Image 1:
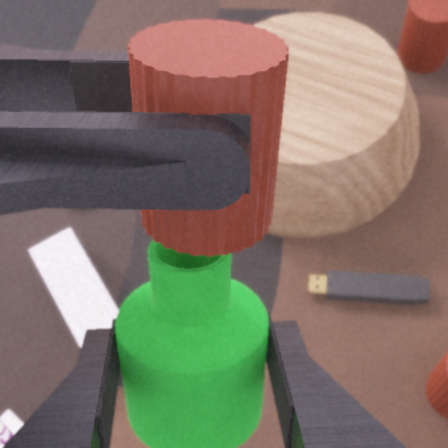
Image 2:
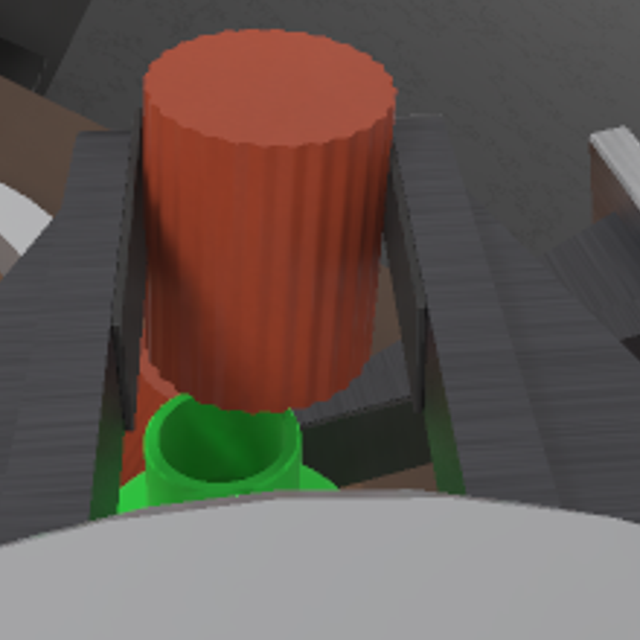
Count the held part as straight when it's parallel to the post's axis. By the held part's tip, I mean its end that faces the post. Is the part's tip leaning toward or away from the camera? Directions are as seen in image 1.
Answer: It's leaning away from the camera.
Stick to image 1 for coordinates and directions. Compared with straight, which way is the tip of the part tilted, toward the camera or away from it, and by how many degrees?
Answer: Away from the camera, 3°
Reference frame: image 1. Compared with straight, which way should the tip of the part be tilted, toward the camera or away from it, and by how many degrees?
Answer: Toward the camera, 3°
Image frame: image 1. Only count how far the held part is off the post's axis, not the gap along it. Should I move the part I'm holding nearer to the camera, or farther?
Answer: I should move it farther.
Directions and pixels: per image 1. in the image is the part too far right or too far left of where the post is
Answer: too far right
